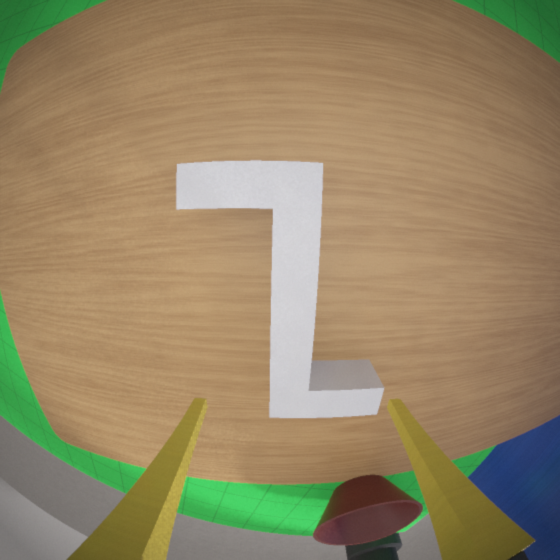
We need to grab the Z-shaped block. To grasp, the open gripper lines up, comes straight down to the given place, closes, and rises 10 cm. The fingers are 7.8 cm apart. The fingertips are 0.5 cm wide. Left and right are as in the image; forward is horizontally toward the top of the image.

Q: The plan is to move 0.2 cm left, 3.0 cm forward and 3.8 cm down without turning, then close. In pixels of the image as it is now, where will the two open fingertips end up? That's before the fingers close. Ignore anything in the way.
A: (213, 306) and (368, 309)

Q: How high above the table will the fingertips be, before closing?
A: 2.4 cm

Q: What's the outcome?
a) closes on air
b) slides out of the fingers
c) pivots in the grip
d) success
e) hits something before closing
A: d
